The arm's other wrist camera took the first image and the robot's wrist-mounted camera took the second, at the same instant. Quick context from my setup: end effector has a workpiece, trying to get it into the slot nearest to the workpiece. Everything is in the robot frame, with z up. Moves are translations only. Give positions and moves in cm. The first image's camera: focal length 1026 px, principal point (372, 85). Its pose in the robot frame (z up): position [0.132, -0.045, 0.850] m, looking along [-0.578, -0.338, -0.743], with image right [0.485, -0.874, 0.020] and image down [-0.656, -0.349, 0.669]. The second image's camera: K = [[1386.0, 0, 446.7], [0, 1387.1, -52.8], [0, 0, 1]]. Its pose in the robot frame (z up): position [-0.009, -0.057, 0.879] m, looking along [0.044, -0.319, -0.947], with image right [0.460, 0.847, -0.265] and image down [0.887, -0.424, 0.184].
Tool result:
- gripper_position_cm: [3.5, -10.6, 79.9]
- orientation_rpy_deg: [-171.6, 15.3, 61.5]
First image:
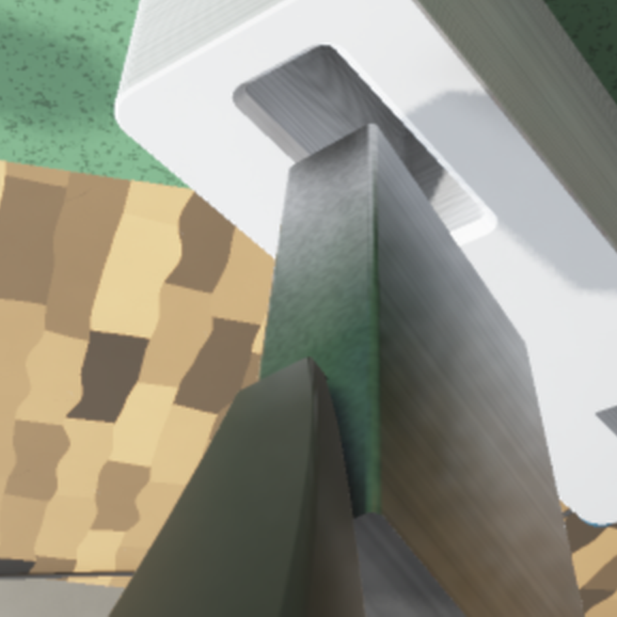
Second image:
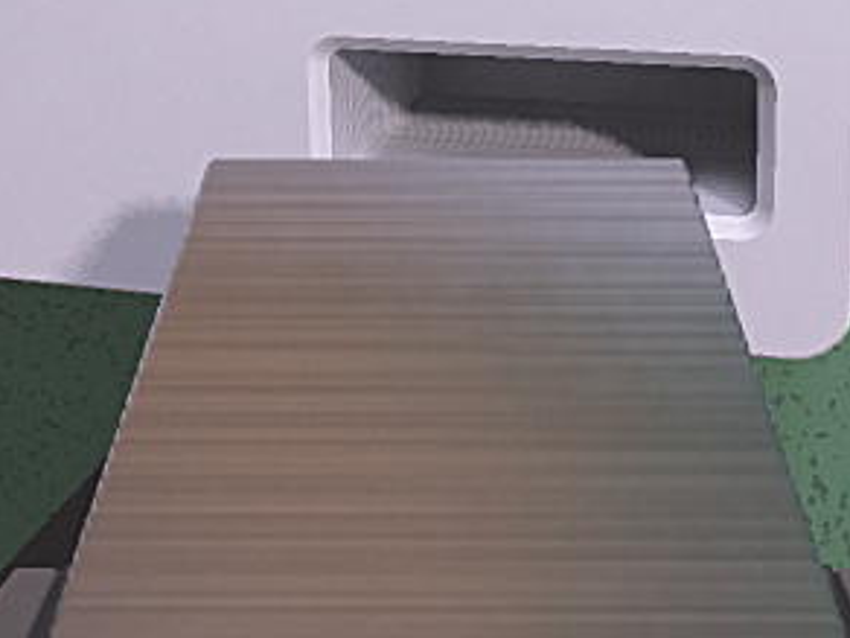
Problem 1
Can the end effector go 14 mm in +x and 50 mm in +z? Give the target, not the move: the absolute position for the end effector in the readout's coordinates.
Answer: [4.9, -10.6, 84.9]
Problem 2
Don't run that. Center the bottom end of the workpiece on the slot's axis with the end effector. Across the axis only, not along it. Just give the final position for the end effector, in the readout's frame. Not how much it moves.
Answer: [3.4, -10.0, 79.9]
